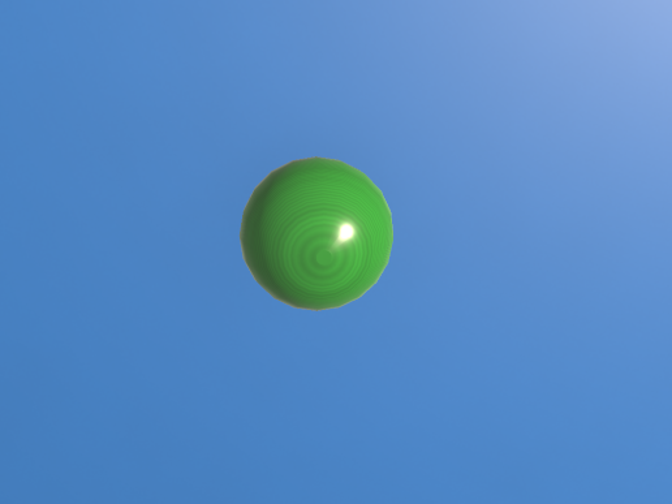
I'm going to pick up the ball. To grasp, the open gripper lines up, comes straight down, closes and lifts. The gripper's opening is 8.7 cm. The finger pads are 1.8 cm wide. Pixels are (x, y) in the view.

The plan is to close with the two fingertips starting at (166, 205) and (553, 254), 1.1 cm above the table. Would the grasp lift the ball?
Yes.
